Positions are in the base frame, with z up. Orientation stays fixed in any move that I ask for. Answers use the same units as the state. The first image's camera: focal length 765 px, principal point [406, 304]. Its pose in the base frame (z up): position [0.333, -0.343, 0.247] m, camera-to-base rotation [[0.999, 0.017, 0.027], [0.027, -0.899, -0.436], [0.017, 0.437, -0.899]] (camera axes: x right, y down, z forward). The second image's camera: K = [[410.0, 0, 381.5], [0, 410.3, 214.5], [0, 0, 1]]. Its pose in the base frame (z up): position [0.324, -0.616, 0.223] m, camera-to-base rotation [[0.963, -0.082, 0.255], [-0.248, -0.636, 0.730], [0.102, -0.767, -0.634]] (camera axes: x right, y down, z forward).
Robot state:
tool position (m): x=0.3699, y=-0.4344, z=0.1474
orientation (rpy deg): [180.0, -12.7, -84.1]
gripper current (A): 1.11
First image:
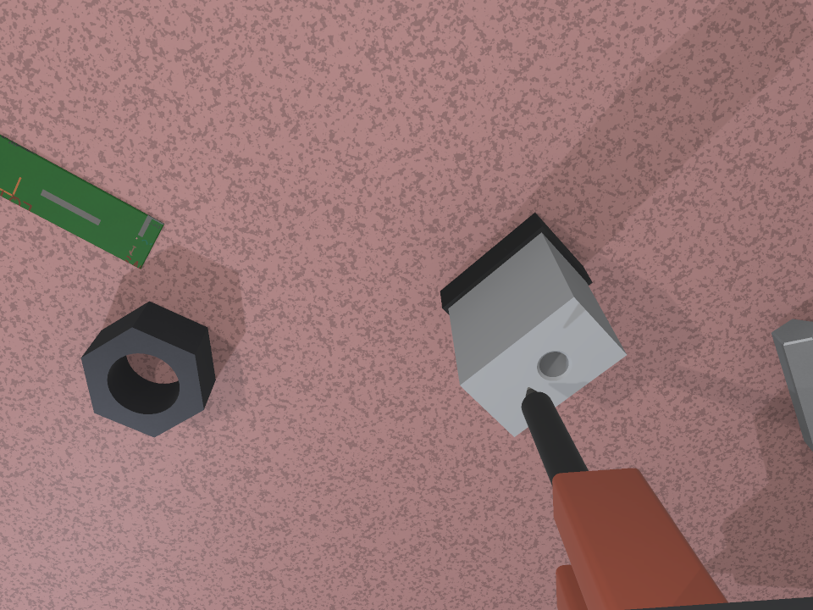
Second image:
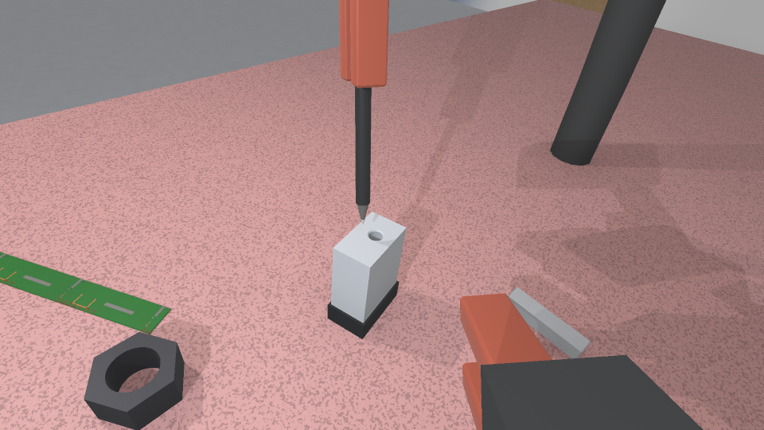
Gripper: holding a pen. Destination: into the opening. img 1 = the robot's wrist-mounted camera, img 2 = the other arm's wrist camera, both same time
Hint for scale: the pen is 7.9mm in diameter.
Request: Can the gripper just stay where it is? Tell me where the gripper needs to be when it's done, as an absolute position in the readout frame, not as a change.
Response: x=0.3699, y=-0.4344, z=0.1474
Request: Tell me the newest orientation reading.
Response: [180.0, -12.7, -84.1]
